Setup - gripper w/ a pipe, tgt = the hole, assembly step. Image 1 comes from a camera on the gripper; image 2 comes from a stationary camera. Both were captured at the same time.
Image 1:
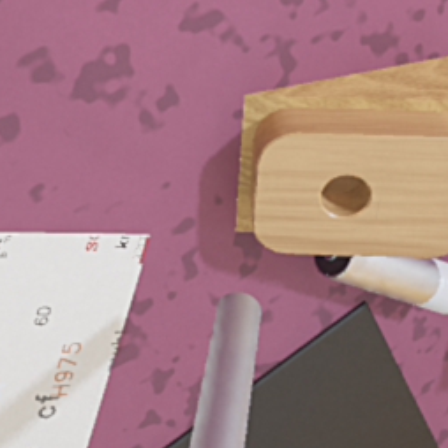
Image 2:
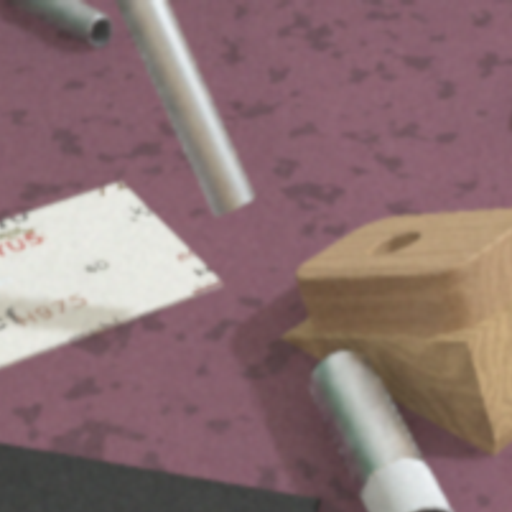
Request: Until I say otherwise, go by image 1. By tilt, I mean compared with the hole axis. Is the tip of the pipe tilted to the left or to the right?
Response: The tip is tilted to the right.
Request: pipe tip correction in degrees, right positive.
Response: -8.0
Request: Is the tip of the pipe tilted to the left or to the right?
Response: The tip is tilted to the right.
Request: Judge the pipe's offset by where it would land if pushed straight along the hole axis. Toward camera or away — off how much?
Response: 13.9 mm away from the camera.
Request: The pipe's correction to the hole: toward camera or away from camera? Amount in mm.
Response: Toward camera, 13.9 mm.
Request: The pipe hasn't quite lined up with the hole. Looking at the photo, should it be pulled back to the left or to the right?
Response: It should be pulled back to the right.
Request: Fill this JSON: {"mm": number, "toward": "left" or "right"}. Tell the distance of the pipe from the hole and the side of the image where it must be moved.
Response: {"mm": 27.8, "toward": "right"}
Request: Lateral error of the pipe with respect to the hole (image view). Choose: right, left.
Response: Left
